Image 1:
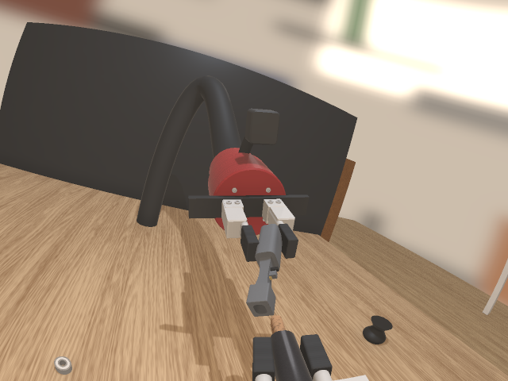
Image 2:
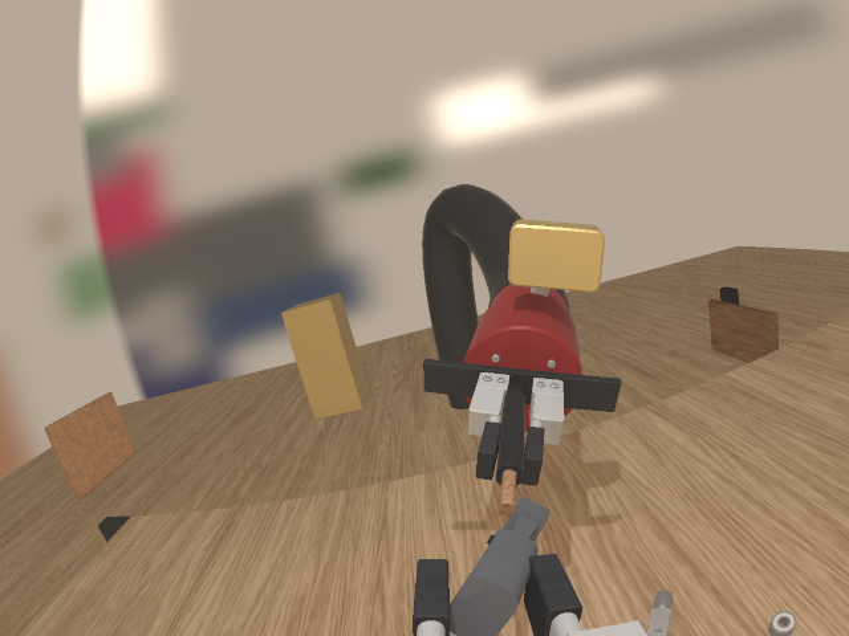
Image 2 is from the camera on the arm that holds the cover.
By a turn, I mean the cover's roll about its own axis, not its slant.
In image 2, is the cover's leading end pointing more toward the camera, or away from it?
away
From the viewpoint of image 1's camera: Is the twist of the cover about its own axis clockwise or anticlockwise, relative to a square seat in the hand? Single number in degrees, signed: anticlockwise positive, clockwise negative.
+26
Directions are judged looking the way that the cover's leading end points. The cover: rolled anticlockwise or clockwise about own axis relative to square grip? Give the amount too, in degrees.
clockwise, 26°
